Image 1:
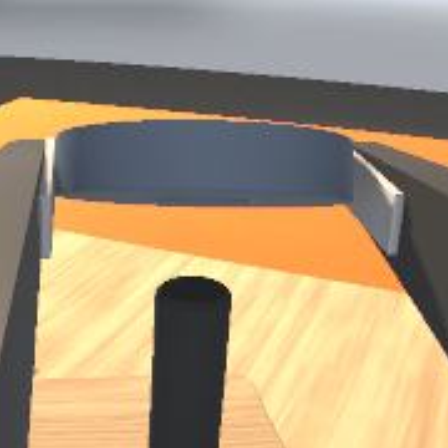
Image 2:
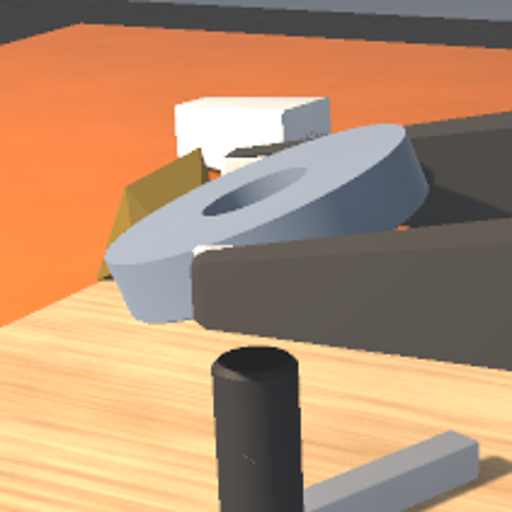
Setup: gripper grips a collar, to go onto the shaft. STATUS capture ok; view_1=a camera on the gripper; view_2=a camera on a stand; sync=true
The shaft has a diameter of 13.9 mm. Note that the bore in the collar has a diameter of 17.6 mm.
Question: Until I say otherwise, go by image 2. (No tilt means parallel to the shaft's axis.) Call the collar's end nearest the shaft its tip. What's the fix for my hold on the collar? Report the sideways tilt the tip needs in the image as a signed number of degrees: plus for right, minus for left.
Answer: -21°
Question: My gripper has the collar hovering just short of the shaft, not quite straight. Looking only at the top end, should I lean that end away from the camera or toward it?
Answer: Toward the camera.
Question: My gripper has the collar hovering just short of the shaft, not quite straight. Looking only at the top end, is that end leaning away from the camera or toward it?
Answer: Away from the camera.
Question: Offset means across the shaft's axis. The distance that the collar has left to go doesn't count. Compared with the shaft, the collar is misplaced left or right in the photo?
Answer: Right
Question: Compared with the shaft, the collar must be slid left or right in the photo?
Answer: Left
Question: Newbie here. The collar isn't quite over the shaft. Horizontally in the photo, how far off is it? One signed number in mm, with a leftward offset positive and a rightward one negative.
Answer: -4.7 mm
